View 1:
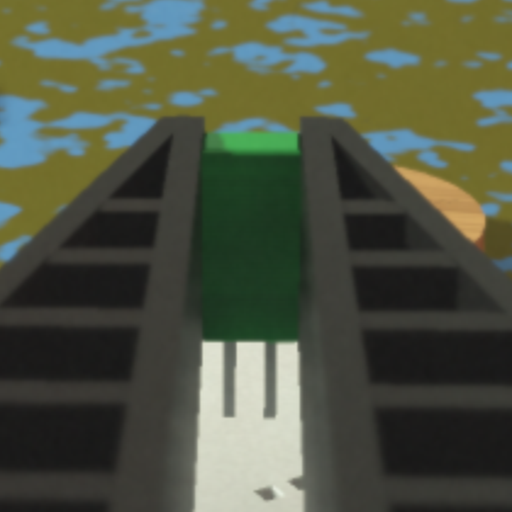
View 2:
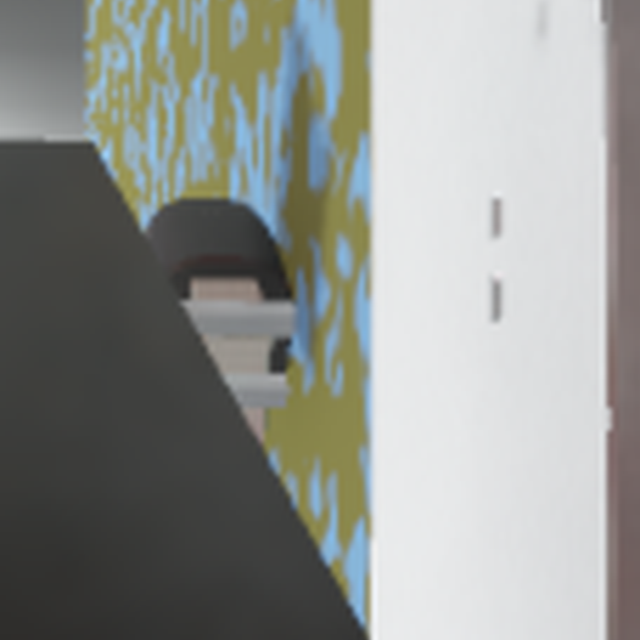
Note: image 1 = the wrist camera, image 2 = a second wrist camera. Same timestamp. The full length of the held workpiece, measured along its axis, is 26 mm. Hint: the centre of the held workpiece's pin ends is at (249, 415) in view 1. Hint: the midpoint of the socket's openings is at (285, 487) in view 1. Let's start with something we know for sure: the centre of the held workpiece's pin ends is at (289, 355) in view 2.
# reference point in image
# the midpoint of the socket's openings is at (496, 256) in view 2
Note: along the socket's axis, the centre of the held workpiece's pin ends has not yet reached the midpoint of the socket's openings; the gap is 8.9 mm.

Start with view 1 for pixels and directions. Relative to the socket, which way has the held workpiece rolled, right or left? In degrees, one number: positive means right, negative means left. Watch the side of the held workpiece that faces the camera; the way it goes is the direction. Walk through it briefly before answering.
Across its tip, its midline runs from (223, 414) to (276, 415)
Matched to the socket, that would run from (227, 421) to (271, 408)
So it's rolled about 32° left
=> -32
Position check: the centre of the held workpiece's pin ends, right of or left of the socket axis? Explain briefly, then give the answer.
Tip at (249, 415), socket at (285, 487)
Gap along the axis ≈ 8.9 mm
Pushed straight in, it lands at (249, 503)
Its miss has a component of 36.6 px left
Scale that way ≈ 11.22 px/mm
Offset = 36.6 / 11.22 = 3.3 mm
=> left
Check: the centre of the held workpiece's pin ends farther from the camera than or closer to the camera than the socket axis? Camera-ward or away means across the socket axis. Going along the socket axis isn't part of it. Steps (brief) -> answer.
View 1: tip at (249, 415), socket at (285, 487)
View 2: tip at (289, 355), socket at (496, 256)
Let g be the gap along the axis, d the offset away from view 1's camera, and s the offset to the right in view 1
s ≈ -3.3 mm
In view 1 it looks 6.2 mm out along the axis: 0.85 g + 0.52 d + 0.01 s = 6.2
In view 2 it looks 4.2 mm across the axis (down is positive): -0.48 d - 0.88 s = 4.2
Solving: g = 9.0 mm, d = -2.7 mm
=> closer
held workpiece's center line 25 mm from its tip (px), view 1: (251, 146)
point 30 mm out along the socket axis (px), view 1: (291, 179)
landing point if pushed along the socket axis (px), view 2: (499, 355)
